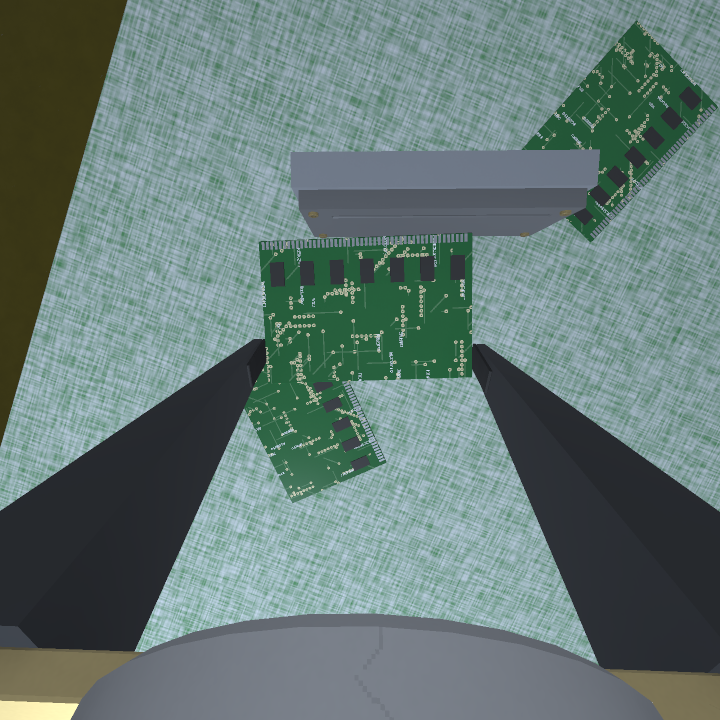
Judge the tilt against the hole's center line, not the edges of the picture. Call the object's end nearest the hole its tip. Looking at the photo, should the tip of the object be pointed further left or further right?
It should be pointed further right.
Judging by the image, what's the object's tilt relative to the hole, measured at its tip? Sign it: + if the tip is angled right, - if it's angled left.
-2°
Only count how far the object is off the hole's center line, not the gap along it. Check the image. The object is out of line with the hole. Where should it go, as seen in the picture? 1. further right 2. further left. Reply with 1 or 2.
1
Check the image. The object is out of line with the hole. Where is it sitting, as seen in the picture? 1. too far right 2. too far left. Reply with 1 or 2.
2
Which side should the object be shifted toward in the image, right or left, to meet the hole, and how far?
Right, 35.1 mm
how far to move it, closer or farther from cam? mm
farther, 4.4 mm
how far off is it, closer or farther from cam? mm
closer, 4.4 mm
